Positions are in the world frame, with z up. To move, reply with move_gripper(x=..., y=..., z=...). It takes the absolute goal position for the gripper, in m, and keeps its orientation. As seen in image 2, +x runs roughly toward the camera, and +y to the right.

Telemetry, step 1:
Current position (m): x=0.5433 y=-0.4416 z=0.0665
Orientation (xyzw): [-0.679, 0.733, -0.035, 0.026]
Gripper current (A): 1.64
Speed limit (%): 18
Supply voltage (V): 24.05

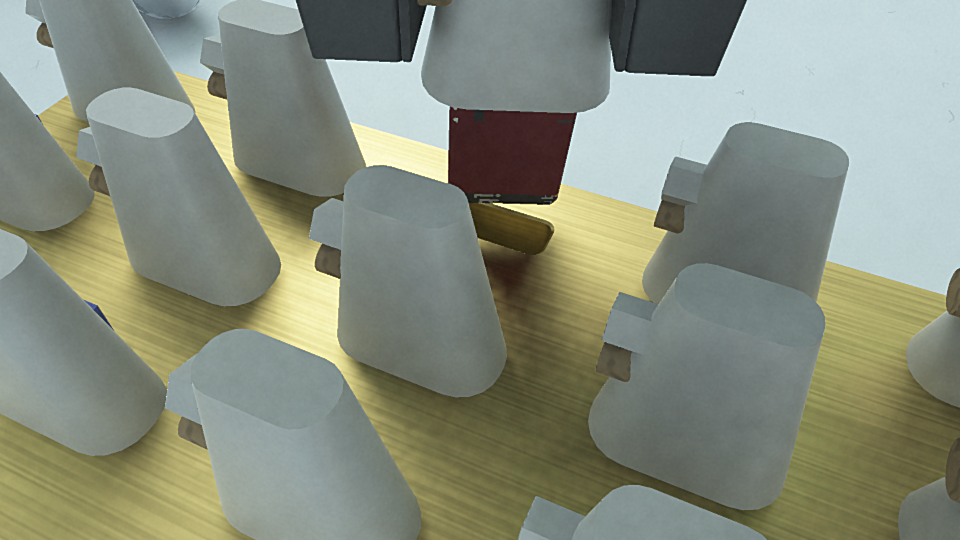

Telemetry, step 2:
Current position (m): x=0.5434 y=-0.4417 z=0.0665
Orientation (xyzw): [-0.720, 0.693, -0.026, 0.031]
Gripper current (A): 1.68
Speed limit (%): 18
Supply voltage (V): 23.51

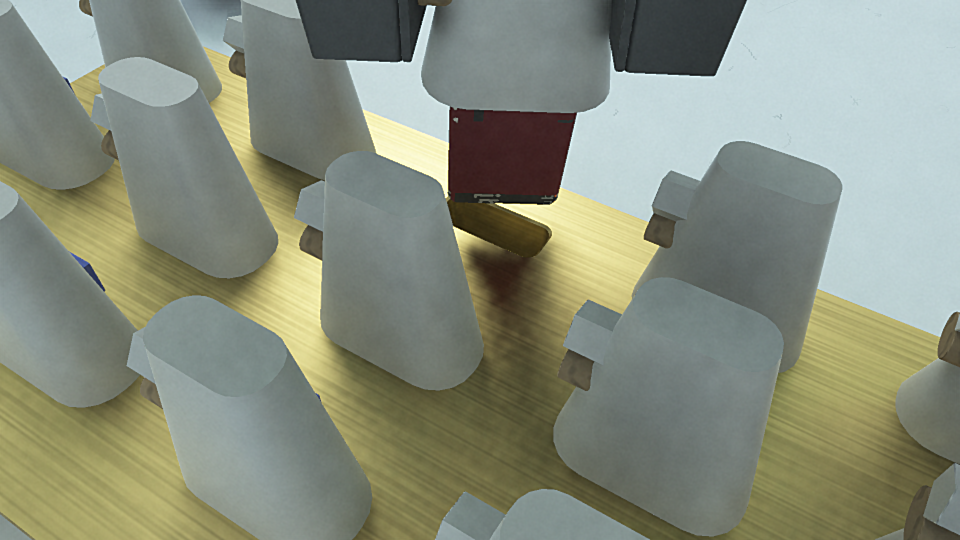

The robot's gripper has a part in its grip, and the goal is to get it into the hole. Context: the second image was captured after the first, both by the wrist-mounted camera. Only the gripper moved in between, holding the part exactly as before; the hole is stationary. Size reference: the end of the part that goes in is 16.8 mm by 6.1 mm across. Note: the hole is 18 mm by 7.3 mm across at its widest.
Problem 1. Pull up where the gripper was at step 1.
x=0.5433 y=-0.4416 z=0.0665
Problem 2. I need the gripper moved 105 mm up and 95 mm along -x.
move_gripper(x=0.4484, y=-0.4417, z=0.1715)
